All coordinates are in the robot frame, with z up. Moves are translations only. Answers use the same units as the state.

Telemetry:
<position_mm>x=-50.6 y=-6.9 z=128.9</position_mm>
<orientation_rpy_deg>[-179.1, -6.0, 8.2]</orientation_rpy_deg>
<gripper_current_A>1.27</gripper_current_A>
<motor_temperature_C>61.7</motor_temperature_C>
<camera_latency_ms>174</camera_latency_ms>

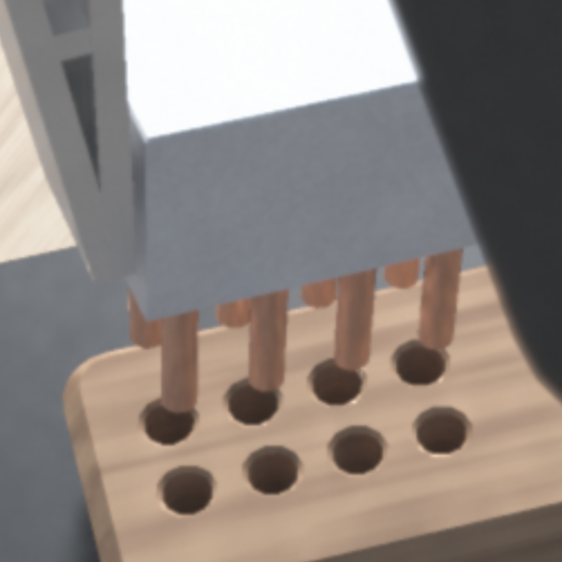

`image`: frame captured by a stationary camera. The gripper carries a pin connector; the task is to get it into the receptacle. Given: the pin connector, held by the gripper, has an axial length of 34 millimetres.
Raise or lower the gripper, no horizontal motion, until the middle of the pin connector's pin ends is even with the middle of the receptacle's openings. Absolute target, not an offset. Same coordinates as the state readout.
x=-50.6 y=-6.9 z=114.8
